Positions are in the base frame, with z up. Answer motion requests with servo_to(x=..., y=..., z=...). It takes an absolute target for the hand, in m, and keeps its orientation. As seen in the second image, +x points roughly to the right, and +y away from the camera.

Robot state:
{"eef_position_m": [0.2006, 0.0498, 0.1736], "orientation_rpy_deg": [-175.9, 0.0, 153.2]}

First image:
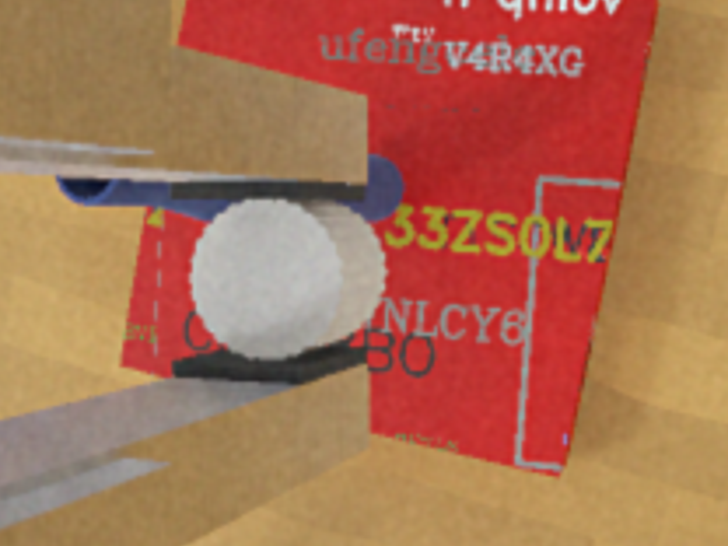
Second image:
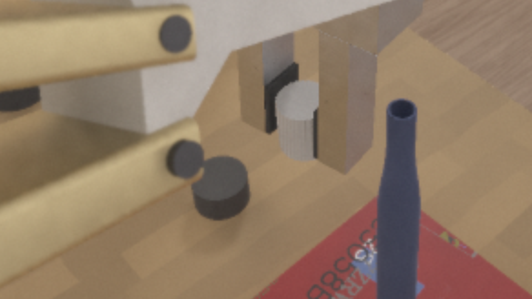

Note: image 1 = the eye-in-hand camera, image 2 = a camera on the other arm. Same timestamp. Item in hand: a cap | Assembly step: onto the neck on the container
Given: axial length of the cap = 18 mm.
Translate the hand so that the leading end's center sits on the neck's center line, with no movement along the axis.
servo_to(x=0.2290, y=0.0767, z=0.1736)
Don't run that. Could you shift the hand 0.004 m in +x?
servo_to(x=0.2046, y=0.0498, z=0.1736)
